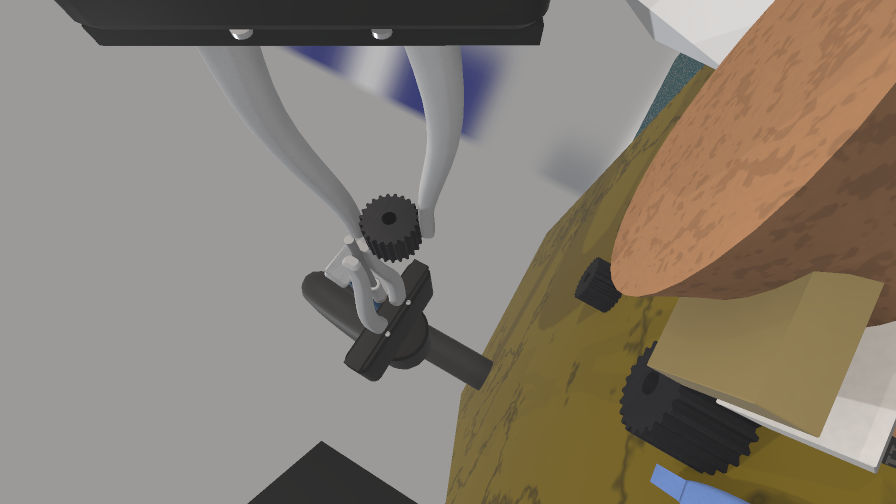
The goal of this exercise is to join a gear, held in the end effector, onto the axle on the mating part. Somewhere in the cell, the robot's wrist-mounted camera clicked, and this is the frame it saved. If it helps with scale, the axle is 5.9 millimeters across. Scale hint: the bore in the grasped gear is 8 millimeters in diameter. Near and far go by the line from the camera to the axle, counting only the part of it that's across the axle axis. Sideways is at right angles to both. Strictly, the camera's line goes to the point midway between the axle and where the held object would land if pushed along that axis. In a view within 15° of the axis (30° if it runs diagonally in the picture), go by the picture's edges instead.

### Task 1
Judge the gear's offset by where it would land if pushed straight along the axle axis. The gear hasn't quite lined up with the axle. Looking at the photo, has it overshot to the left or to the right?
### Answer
It has overshot to the right.
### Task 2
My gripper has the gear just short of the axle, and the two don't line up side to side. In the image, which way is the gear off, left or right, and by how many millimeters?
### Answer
Right, 24.4 mm
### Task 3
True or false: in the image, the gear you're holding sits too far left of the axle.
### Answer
False
